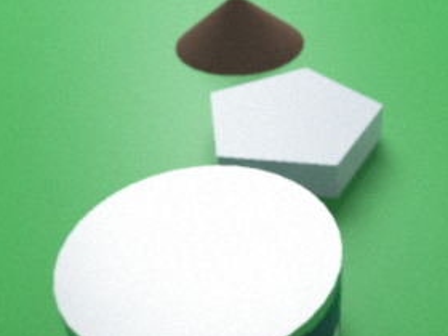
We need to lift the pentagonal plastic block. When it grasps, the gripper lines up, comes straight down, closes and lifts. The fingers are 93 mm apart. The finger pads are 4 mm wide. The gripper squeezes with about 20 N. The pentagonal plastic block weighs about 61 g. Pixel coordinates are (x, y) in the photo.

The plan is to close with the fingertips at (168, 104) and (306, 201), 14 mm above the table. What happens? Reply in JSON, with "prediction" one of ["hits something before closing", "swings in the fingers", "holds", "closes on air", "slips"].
{"prediction": "slips"}
